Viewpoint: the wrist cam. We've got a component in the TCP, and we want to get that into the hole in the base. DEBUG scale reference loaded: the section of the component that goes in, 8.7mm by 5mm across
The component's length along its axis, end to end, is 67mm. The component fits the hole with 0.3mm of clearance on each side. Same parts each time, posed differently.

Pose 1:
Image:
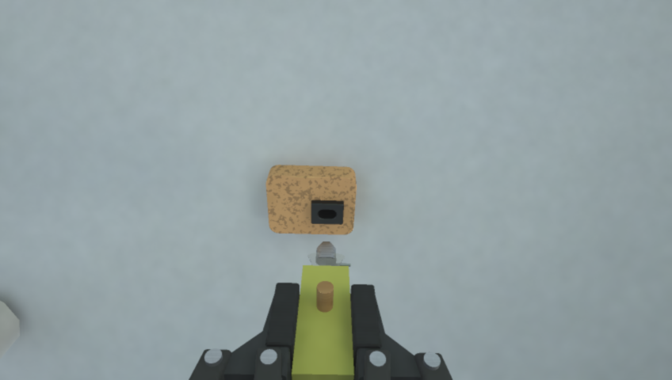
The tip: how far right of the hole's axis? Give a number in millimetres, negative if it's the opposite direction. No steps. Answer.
0
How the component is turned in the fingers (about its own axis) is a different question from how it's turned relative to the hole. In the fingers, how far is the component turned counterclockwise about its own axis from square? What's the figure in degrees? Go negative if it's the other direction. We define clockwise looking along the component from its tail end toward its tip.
0
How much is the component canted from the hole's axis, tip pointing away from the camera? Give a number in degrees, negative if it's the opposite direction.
0
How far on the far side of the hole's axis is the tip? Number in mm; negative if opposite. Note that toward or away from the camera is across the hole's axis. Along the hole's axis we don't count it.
0
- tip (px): (326, 243)
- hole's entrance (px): (327, 214)

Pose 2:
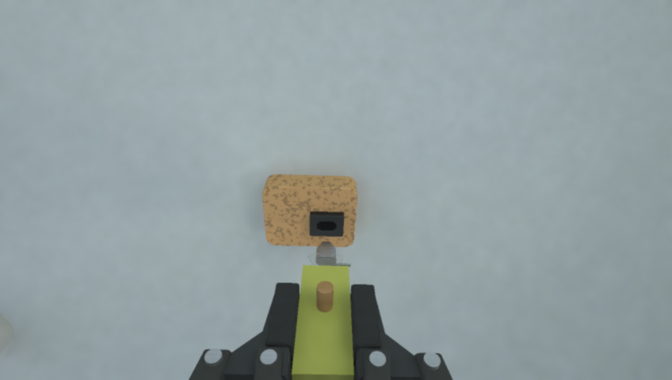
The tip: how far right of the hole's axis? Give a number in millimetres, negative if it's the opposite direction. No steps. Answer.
0
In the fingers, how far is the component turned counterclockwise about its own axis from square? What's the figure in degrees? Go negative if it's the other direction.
0
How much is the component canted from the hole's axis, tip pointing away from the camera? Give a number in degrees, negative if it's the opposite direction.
0
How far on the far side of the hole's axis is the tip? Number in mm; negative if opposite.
0
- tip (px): (326, 243)
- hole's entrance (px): (326, 226)

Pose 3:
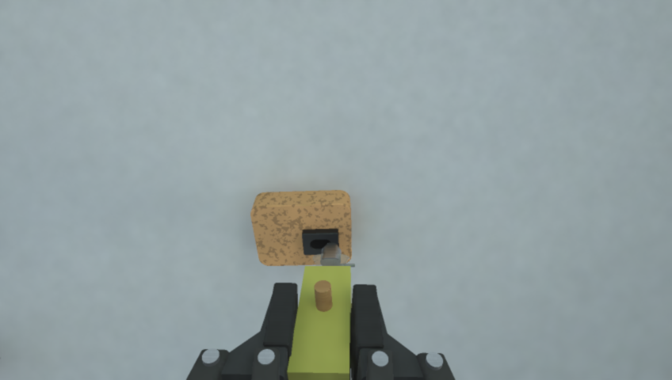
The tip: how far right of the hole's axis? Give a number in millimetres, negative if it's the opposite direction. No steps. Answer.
5
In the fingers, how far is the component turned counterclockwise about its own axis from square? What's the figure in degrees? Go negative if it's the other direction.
4
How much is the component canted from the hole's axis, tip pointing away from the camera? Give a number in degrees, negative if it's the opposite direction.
1
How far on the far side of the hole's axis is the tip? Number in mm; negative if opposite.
0
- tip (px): (331, 244)
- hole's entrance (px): (320, 244)

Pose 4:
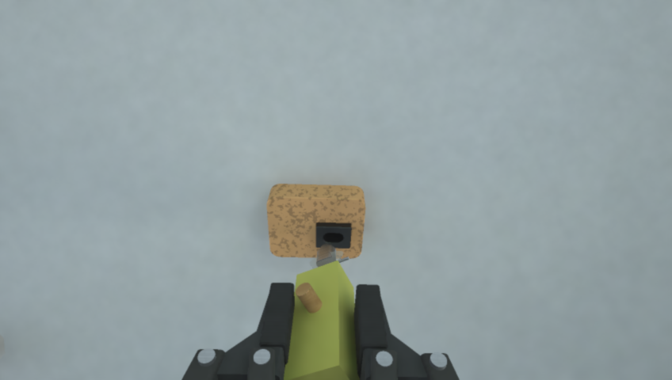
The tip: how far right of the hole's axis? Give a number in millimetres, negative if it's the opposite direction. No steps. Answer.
-3
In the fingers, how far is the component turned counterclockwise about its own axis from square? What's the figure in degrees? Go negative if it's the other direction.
26
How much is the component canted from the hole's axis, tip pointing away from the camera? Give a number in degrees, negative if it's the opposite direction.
2
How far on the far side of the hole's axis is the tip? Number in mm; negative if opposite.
1
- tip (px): (326, 245)
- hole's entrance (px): (333, 238)

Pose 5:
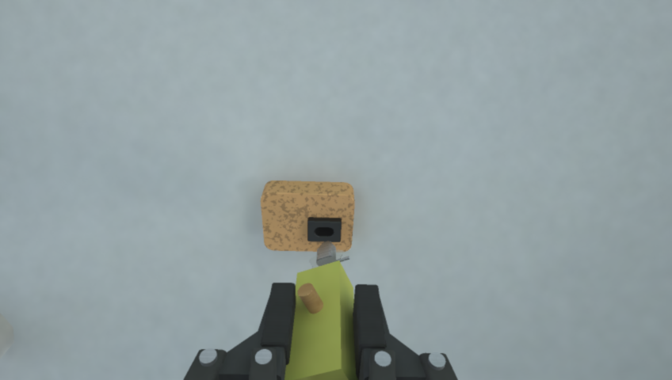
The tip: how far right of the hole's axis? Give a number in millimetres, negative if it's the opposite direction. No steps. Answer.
1
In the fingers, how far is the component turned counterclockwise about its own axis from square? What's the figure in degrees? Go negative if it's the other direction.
23
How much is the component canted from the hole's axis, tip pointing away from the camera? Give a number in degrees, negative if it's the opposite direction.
0
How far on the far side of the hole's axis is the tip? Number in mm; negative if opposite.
-3
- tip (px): (326, 243)
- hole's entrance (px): (324, 232)

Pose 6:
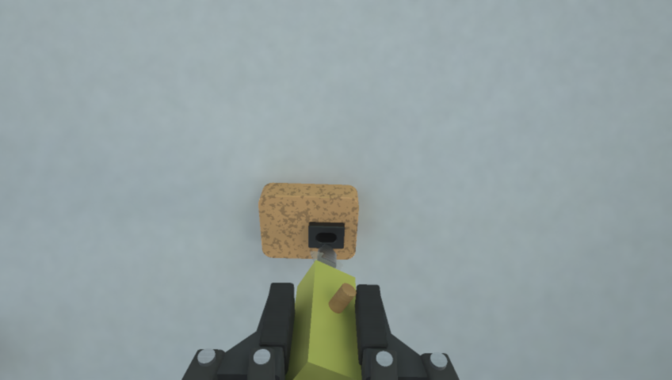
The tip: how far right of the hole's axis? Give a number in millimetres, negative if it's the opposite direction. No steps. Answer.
1
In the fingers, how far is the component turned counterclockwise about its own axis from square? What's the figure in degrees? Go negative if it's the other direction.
-28
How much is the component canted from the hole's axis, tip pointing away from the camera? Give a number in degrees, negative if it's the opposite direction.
2
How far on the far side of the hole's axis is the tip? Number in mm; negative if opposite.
4
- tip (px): (327, 247)
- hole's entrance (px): (326, 238)

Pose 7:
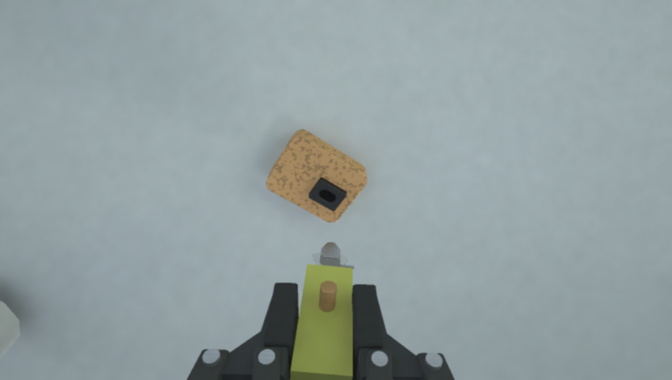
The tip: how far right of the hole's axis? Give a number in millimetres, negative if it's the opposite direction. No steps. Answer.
3
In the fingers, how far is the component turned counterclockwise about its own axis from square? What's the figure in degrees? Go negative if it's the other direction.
-3
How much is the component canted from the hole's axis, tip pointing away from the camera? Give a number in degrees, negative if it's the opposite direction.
-2
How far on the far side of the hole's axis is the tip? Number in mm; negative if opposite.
6
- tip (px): (331, 244)
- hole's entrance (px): (327, 196)
